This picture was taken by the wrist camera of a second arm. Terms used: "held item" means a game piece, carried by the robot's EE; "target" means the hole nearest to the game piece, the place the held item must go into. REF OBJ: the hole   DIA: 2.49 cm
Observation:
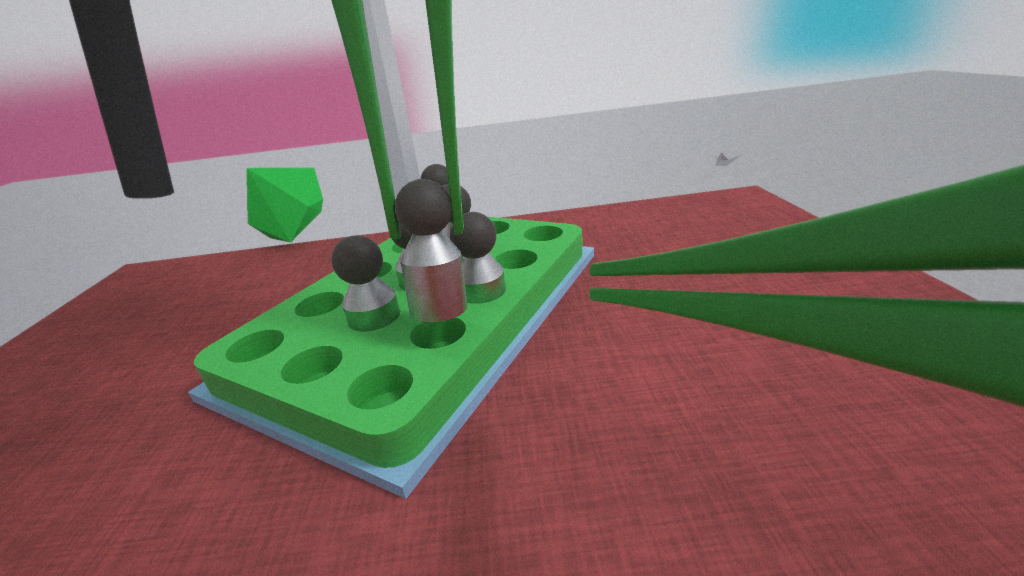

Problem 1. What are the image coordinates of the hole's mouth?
(438, 331)
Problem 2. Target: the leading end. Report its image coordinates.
(438, 310)
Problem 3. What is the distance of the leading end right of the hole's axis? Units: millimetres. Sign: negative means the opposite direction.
2.2
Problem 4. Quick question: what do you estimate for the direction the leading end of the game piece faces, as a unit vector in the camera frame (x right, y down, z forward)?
[0.07, 0.92, 0.38]
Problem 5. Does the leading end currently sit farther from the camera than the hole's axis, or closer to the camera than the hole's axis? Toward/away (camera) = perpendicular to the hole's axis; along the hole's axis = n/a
Closer
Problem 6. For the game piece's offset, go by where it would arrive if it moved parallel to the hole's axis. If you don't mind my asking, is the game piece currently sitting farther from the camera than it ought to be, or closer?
closer
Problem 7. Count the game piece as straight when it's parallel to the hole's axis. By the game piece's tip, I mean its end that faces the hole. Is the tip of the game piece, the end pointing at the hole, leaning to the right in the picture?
No
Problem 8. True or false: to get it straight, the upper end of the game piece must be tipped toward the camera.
True
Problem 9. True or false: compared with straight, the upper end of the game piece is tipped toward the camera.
False
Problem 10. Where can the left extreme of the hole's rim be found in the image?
(410, 337)
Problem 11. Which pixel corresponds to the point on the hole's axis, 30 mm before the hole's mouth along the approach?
(425, 271)
